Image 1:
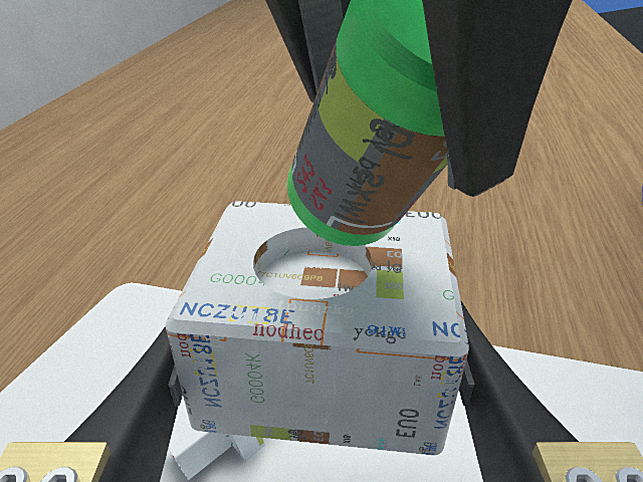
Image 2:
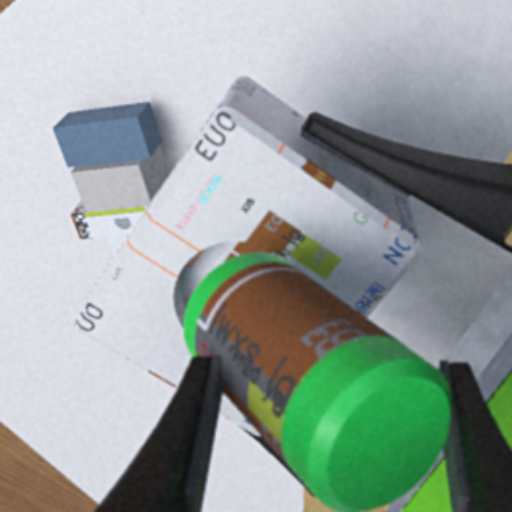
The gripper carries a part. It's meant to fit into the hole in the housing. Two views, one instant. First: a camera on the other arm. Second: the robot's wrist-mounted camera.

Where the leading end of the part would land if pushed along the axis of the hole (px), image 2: (250, 275)
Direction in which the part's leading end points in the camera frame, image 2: [-0.53, -0.35, 0.77]
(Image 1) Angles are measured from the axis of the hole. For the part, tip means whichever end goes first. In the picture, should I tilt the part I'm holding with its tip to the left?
No
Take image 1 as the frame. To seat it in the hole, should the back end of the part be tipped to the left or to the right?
left
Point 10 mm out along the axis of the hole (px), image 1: (312, 224)
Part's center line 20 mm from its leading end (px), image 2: (292, 356)
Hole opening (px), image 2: (239, 301)
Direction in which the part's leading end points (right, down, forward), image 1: [-0.26, 0.43, 0.87]
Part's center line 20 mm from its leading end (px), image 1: (373, 142)
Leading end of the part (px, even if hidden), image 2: (242, 311)
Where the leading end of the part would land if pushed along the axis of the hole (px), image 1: (340, 257)
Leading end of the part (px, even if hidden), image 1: (342, 196)
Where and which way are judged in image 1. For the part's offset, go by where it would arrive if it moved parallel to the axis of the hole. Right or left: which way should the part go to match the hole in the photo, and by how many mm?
Left, 6.9 mm
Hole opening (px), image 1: (312, 259)
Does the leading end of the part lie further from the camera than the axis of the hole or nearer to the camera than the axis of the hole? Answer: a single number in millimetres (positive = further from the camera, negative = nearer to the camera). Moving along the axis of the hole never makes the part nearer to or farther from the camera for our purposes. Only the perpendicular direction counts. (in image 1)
1.0
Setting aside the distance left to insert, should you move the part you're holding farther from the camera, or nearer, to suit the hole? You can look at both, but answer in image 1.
Nearer
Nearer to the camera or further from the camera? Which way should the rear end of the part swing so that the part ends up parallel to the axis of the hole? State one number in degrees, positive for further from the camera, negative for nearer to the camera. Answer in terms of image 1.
29
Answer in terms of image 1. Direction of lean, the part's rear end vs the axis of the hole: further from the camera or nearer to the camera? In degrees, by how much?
29 deg nearer
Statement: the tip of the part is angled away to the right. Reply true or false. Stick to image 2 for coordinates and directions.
false
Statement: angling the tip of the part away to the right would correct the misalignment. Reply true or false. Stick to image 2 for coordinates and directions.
true
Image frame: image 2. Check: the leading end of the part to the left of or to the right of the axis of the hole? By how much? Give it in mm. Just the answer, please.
1.1 mm right
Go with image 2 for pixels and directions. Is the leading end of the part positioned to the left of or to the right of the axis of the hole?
Right
